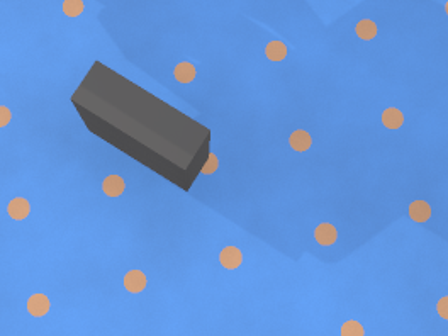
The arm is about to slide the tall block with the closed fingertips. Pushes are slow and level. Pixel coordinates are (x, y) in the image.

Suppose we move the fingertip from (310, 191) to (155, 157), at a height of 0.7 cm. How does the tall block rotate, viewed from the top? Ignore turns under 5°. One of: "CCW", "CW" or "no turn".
CW
